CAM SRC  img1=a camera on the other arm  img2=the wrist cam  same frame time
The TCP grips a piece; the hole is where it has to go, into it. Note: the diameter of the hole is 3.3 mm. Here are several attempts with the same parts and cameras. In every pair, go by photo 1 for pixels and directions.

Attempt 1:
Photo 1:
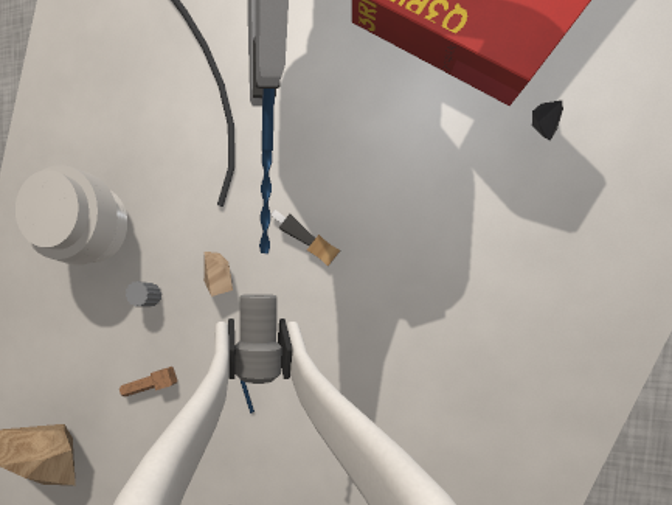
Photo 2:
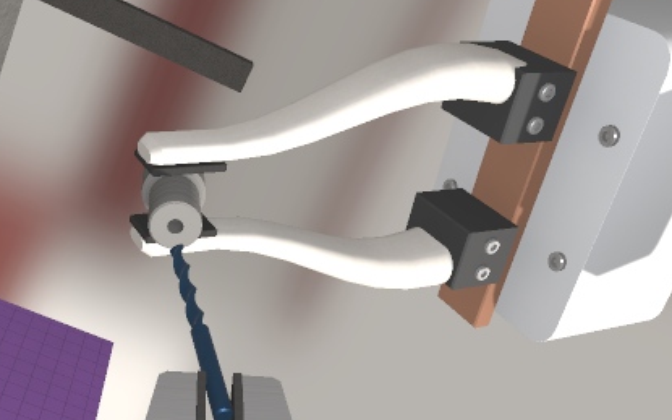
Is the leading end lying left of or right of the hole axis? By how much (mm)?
Right, 1.5 mm
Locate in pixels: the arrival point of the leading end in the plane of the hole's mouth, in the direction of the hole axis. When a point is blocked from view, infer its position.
[263, 295]

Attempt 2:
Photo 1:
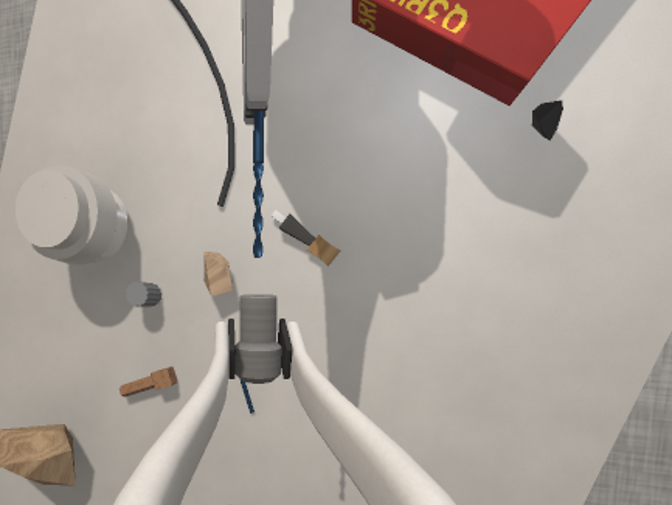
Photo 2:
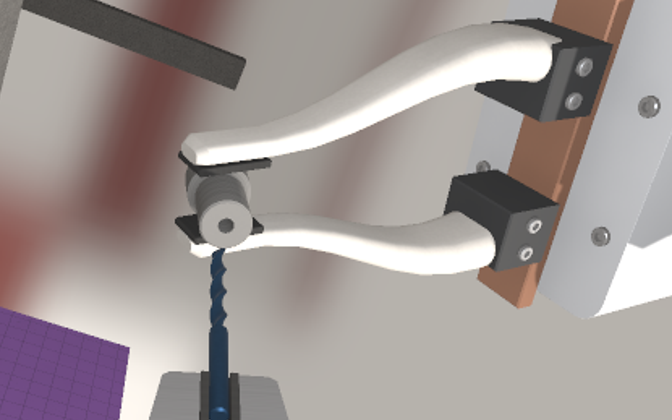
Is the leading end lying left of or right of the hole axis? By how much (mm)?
Left, 0.3 mm
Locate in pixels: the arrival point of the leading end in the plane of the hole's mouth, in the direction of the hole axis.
[257, 294]

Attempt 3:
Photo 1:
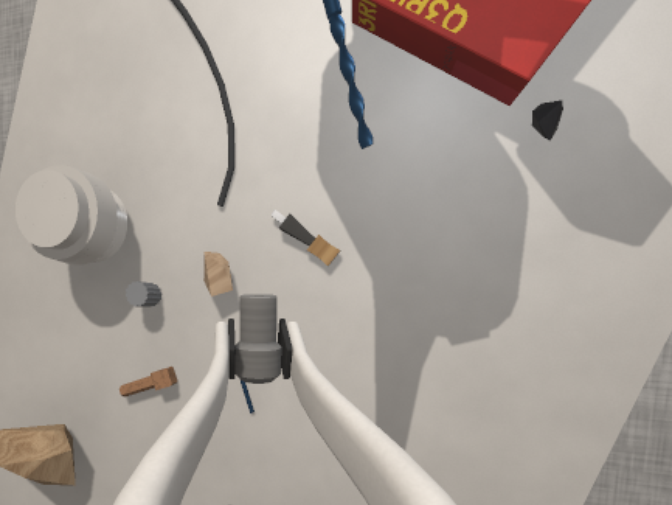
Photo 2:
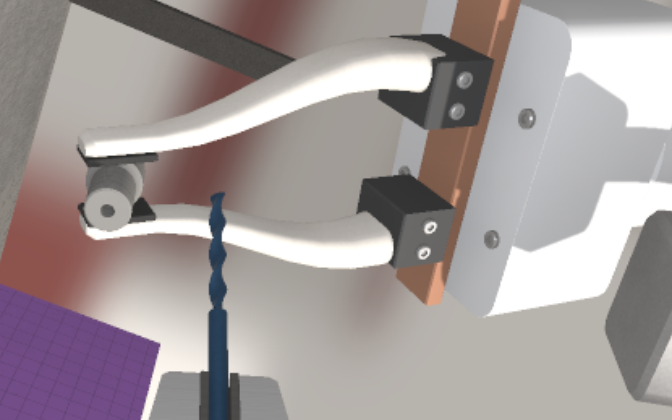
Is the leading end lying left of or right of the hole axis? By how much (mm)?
Right, 25.5 mm
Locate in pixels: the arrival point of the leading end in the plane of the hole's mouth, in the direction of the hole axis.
[358, 302]

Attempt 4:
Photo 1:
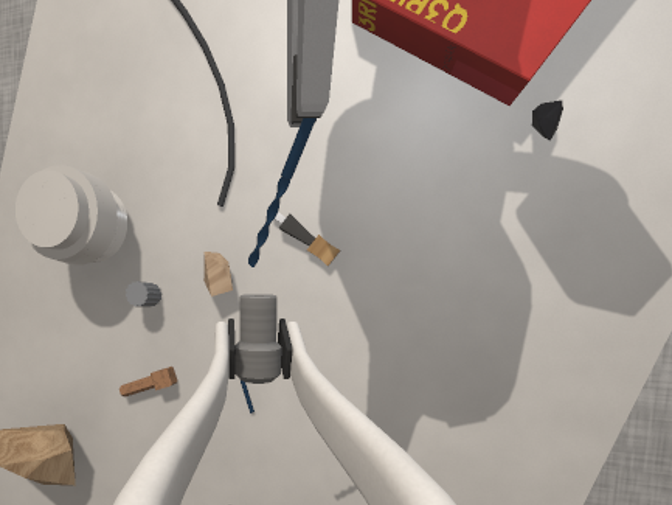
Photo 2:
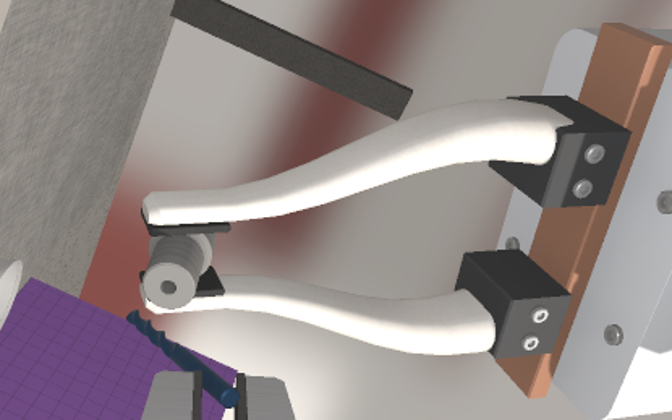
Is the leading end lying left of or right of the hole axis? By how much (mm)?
Left, 2.3 mm
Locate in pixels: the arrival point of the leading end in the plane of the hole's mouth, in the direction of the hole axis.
[250, 294]

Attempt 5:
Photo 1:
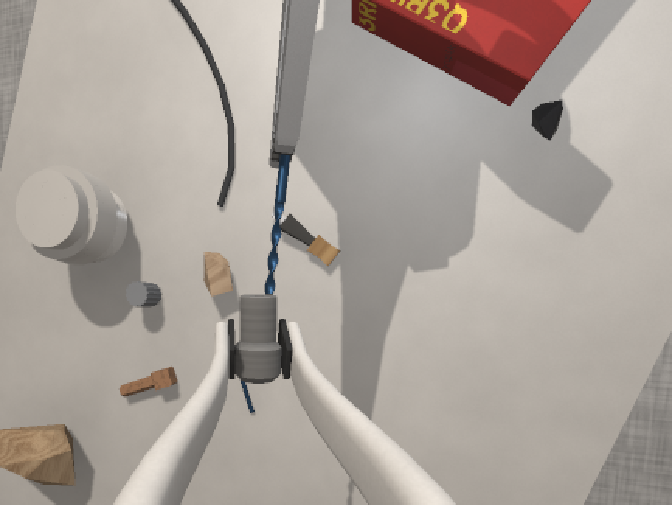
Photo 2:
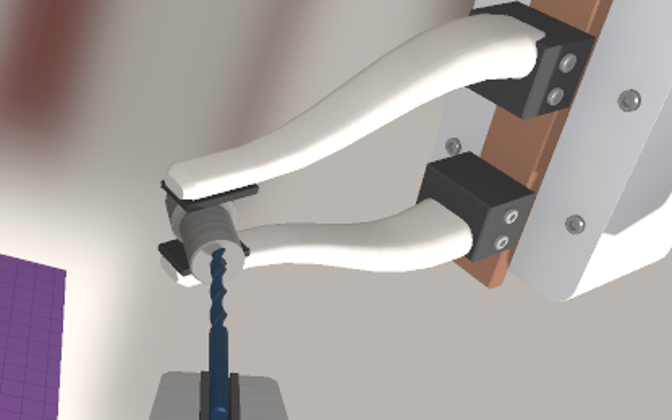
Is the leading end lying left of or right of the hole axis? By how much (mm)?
Right, 3.0 mm
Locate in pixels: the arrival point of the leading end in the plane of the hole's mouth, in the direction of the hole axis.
[269, 295]

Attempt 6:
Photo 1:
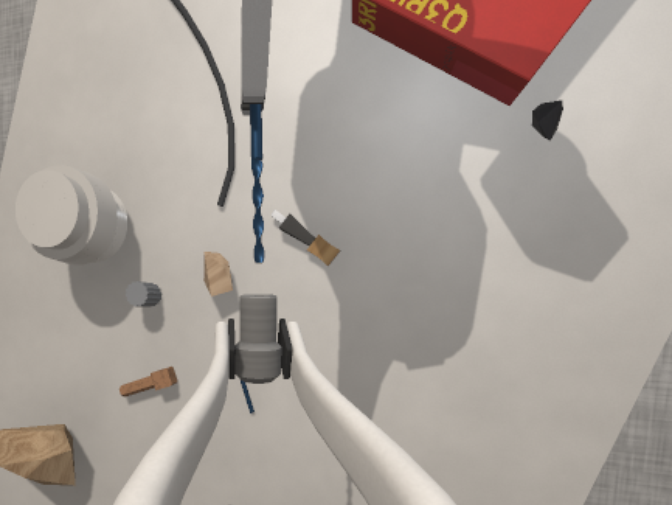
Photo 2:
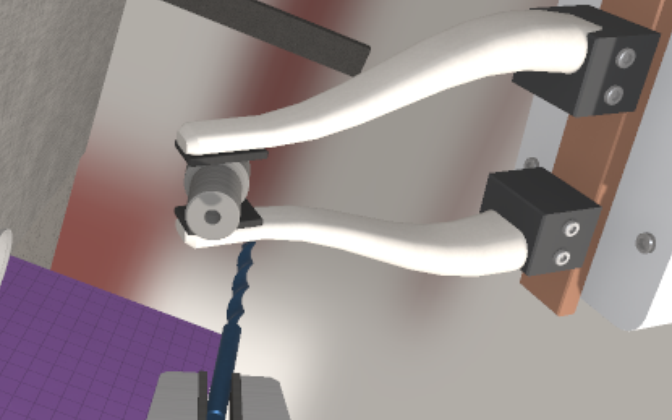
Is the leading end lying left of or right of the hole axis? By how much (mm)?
Right, 0.1 mm
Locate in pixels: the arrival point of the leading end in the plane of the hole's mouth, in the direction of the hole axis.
[258, 297]
